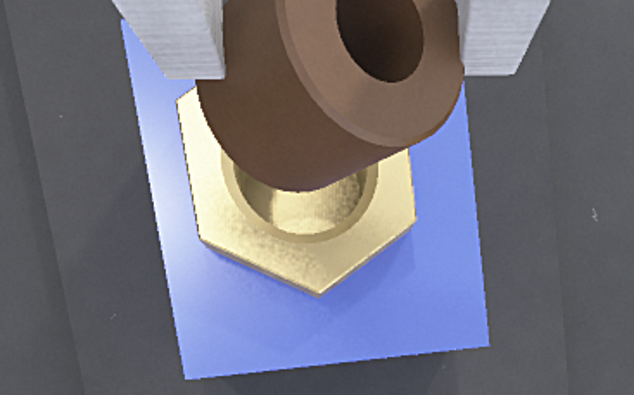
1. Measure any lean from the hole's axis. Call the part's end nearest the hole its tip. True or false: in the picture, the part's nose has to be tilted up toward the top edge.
True
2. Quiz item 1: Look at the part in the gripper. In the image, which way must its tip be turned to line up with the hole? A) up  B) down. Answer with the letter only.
A
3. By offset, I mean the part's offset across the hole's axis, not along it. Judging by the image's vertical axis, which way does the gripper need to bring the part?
Up
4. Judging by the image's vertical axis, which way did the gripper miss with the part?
Down
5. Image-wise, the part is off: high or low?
Low
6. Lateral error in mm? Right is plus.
-2 mm
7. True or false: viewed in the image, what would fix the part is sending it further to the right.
True
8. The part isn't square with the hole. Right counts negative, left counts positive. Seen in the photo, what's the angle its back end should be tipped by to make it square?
26°
